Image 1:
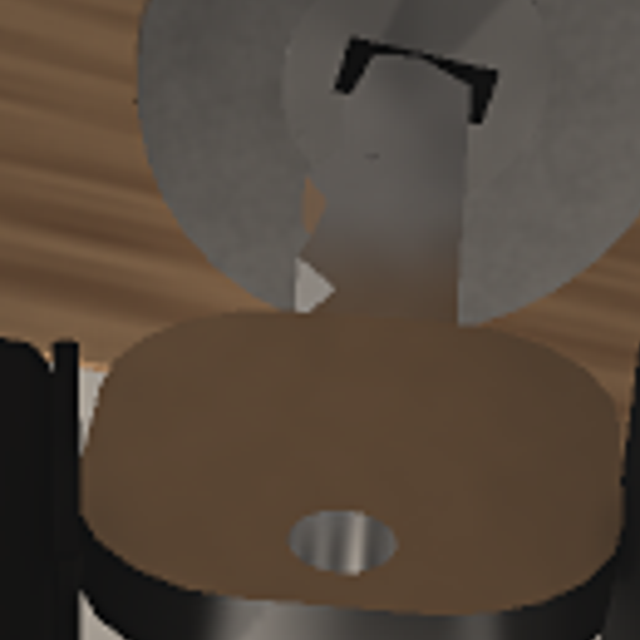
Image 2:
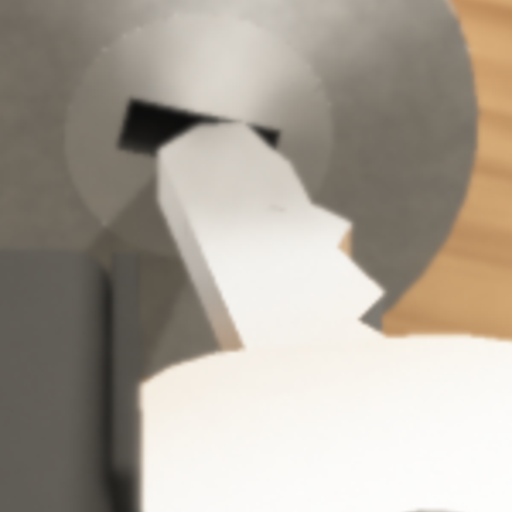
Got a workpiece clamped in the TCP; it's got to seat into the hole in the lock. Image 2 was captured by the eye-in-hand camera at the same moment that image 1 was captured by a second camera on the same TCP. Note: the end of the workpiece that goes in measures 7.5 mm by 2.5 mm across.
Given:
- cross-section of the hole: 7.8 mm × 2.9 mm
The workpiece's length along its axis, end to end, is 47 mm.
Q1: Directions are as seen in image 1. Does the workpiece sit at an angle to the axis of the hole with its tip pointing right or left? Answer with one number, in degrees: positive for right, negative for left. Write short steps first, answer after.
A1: Tip at [394, 79]
30 mm back along its center line: [359, 396]
If it were straight, that would be at [475, 354]
The difference has a component of 123.2 px left
At about 24.8 px/mm, that's 123.2 / 24.8 = 5.0 mm
Its back end leans asin(5.0 / 30) = 10° that way, so its tip points right
Answer: 10
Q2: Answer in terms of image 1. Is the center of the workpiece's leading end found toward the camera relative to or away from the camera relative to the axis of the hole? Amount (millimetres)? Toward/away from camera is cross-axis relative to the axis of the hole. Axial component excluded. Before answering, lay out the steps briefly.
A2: Image 1: tip at [394, 79], hole at [416, 80]
Image 2: tip at [221, 147], hole at [198, 139]
Let g be the gap along the axis, d the offset away from image 1's camera, and s the offset to the right in image 1
s ≈ -1.0 mm
In image 1 it looks -0.4 mm out along the axis: 0.38 g + 0.92 d + 0.01 s = -0.4
In image 2 it looks 0.5 mm out along the axis: 0.43 g - 0.87 d + 0.25 s = 0.5
Solving: g = 0.5 mm, d = -0.6 mm
Answer: 0.6 mm toward
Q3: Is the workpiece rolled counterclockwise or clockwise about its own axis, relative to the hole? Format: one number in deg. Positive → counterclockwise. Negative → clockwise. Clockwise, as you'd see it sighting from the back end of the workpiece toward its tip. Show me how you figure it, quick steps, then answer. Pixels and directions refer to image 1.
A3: Across its tip, its midline runs from [372, 77] to [417, 80]
Matched to the hole, that would run from [373, 73] to [416, 85]
So it's rolled about 13° counterclockwise
Answer: 13
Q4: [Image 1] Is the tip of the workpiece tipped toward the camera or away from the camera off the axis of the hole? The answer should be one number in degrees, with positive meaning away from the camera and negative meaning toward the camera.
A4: -1
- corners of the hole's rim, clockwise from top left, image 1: [350, 36], [500, 71], [481, 124], [333, 90]
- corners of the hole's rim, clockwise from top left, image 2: [129, 96], [281, 130], [266, 181], [115, 148]
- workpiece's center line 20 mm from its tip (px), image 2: [304, 315]
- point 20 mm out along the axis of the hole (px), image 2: [209, 336]
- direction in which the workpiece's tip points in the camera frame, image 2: [-0.15, -0.50, 0.85]
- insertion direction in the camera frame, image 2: [0.00, -0.57, 0.82]
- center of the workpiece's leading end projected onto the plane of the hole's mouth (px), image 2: [221, 144]
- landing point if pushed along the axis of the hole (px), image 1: [393, 76]
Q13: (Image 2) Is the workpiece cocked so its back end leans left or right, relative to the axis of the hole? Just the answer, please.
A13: right
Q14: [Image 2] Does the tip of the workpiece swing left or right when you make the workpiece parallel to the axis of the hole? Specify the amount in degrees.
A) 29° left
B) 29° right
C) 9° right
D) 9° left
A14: C
